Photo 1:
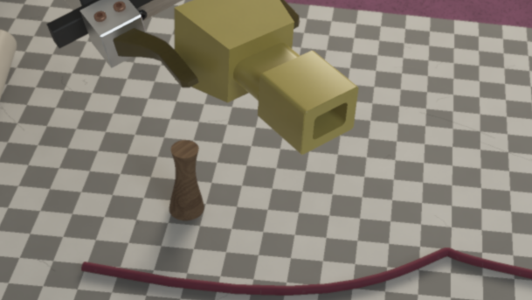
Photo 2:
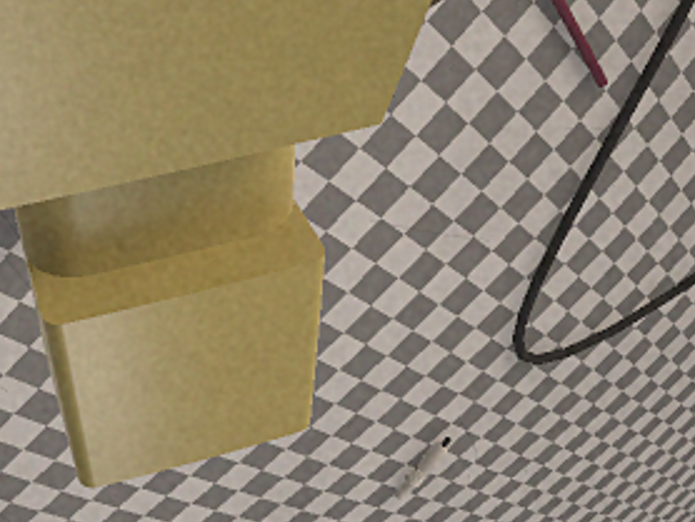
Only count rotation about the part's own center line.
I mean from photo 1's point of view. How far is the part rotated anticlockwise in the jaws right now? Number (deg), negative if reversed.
-14
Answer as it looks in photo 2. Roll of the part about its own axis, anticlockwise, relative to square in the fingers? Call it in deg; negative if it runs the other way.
14
